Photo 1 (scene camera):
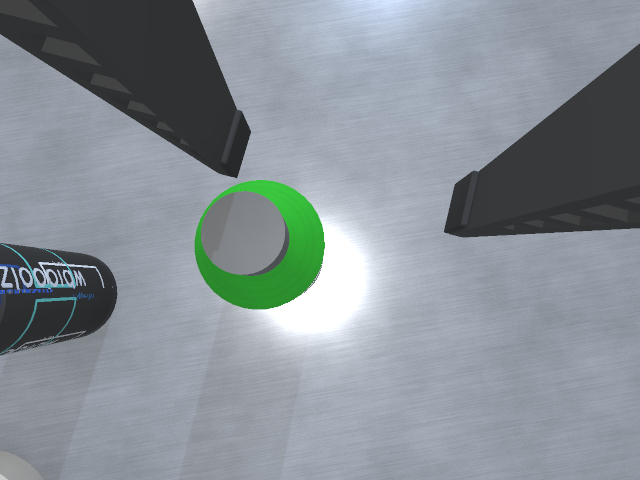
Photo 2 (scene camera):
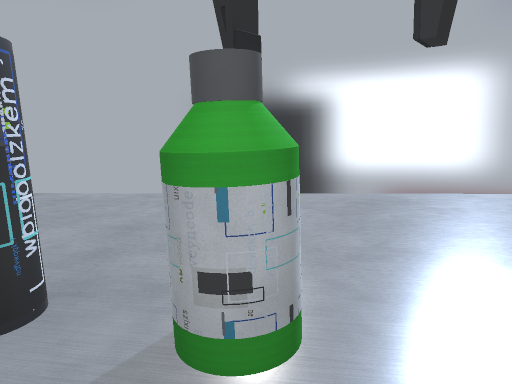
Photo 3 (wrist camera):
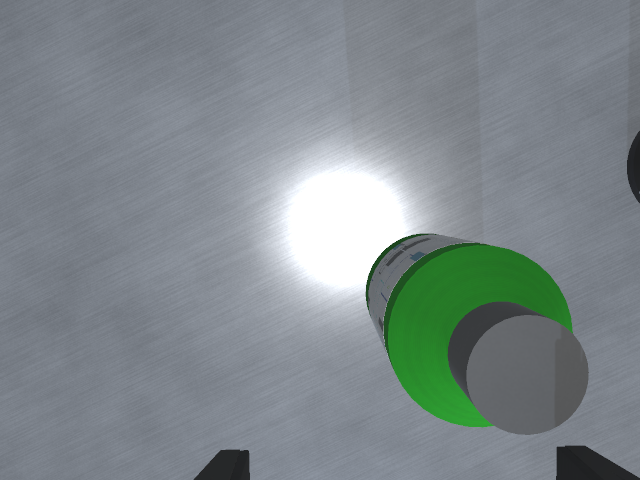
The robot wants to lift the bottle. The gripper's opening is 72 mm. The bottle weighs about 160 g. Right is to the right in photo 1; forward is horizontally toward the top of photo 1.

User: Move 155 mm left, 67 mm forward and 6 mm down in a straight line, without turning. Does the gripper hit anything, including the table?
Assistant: No
